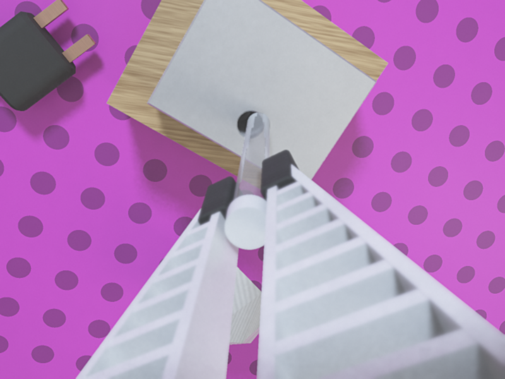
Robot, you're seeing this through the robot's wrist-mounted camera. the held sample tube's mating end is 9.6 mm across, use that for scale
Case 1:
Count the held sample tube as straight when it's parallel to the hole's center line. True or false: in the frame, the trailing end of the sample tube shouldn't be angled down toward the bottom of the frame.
True

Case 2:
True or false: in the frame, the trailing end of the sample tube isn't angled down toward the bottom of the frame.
False
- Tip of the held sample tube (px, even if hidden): [258, 123]
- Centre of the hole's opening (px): [250, 124]
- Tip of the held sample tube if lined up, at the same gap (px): [251, 125]

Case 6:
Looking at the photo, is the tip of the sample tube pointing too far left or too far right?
It's pointing too far right.

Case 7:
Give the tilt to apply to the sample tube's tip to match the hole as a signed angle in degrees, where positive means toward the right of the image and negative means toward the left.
-10°
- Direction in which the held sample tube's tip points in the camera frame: [0.04, -0.41, 0.91]
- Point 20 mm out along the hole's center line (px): [257, 134]

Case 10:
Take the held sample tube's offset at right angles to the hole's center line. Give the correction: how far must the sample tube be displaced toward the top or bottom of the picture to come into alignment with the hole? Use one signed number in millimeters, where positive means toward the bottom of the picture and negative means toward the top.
+1 mm

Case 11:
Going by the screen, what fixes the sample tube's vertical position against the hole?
Bring it lower
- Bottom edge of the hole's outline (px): [250, 137]
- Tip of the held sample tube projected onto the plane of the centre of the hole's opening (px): [257, 121]
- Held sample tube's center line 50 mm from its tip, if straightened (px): [283, 151]
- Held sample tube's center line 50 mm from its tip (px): [254, 167]
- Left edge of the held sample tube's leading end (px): [248, 122]
